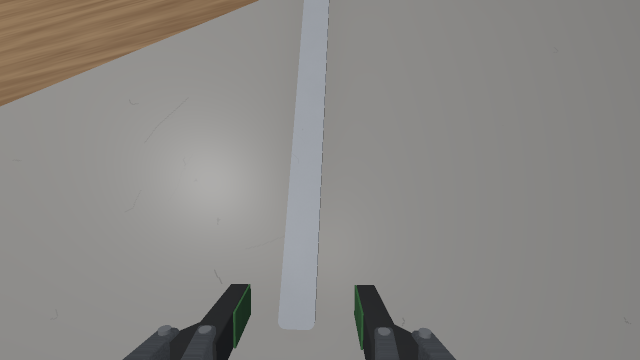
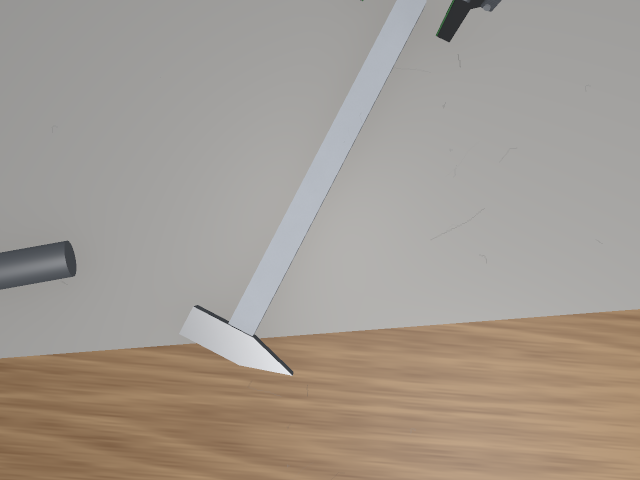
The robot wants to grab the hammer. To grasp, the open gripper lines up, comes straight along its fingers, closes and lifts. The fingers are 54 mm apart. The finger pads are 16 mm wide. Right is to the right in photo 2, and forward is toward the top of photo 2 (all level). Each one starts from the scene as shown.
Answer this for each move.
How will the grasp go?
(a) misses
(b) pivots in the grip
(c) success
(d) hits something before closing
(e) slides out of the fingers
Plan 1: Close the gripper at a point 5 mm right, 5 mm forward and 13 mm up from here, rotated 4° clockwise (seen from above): a
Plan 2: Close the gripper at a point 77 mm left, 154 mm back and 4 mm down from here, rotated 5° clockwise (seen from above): c
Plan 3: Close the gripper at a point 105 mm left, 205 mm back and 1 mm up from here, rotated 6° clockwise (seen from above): c
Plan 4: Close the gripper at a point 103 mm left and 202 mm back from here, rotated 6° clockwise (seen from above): c
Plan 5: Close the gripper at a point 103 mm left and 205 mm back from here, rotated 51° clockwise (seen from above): d
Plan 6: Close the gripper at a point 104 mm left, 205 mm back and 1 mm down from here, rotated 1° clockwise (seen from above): c
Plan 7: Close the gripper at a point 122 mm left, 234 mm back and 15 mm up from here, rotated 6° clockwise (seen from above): a
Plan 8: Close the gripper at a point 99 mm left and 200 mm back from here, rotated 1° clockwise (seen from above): c
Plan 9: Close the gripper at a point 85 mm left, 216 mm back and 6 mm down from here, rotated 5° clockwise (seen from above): d
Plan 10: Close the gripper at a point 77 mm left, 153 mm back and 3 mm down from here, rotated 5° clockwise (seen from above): c
